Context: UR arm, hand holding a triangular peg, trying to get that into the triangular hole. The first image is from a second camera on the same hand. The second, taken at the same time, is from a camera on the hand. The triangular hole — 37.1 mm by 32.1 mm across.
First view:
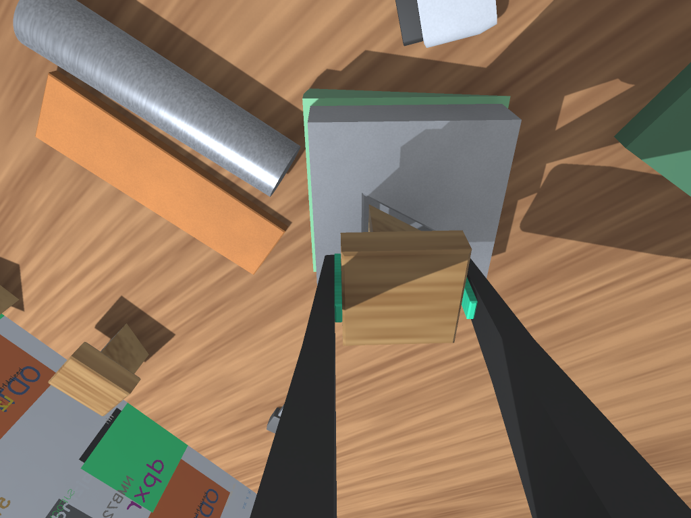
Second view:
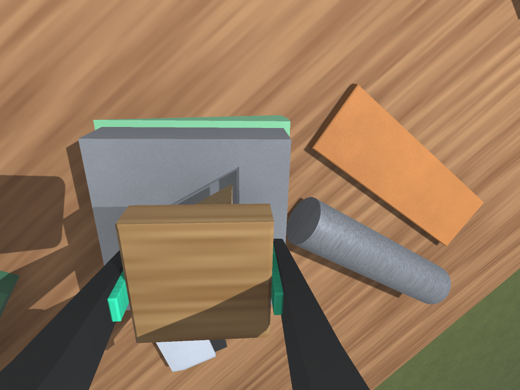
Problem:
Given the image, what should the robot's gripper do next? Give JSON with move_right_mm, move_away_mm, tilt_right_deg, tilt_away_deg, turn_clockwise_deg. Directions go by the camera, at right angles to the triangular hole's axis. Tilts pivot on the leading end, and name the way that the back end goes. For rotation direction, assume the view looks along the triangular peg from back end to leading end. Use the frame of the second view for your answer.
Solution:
{"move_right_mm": -0.5, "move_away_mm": -1.0, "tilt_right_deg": 0, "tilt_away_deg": 0, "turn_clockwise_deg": 0}

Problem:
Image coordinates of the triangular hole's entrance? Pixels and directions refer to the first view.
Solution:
[389, 235]

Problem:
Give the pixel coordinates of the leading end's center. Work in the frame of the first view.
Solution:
[389, 236]

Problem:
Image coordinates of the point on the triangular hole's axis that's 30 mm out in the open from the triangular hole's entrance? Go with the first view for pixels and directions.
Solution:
[397, 278]

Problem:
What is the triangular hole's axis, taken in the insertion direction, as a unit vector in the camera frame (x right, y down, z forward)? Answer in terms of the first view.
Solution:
[-0.03, -0.56, 0.82]

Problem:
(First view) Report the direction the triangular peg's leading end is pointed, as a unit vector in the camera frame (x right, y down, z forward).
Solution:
[-0.03, -0.56, 0.83]

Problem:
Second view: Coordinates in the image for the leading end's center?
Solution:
[211, 218]

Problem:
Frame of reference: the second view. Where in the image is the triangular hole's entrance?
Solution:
[210, 214]

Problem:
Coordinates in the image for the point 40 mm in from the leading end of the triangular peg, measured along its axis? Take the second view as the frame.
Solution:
[201, 282]

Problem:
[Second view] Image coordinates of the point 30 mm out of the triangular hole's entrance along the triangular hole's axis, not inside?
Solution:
[203, 255]

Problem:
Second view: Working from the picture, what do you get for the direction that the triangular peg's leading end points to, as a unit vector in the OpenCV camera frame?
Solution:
[-0.08, -0.39, 0.92]

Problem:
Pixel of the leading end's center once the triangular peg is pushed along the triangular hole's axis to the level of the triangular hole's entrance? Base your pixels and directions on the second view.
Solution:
[211, 216]

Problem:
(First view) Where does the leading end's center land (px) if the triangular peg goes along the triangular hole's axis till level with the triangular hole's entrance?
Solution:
[388, 233]
